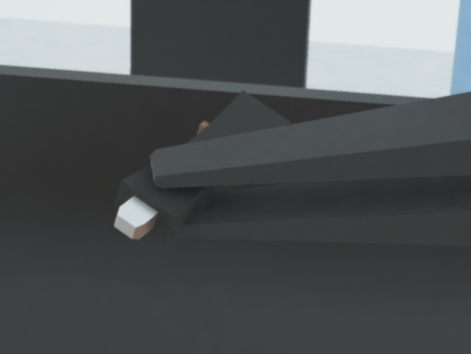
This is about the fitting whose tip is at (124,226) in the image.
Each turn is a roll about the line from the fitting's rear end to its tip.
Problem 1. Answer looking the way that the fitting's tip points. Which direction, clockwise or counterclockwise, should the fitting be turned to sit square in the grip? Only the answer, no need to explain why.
clockwise

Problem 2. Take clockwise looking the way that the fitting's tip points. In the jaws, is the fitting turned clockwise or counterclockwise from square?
counterclockwise

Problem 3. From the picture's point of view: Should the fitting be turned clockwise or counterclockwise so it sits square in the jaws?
counterclockwise
